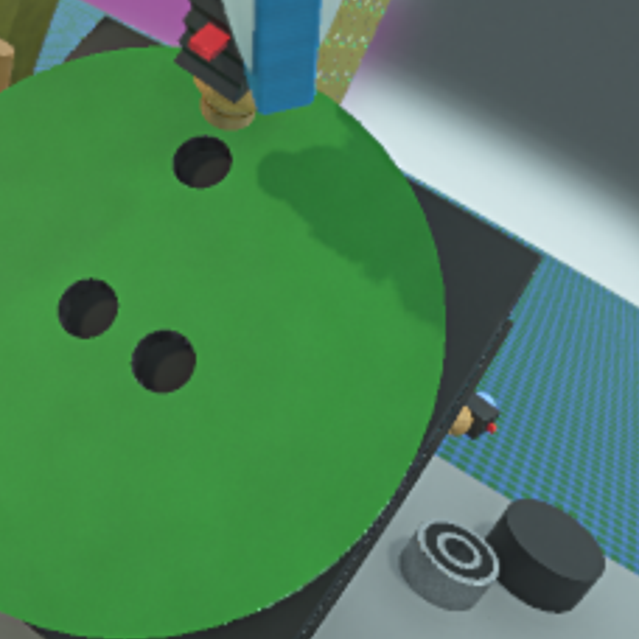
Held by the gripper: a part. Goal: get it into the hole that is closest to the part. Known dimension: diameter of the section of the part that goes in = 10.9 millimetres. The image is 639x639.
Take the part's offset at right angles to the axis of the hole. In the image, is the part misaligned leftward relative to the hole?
No
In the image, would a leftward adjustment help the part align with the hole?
Yes
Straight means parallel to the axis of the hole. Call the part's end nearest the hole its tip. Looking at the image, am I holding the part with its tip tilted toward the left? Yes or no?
Yes
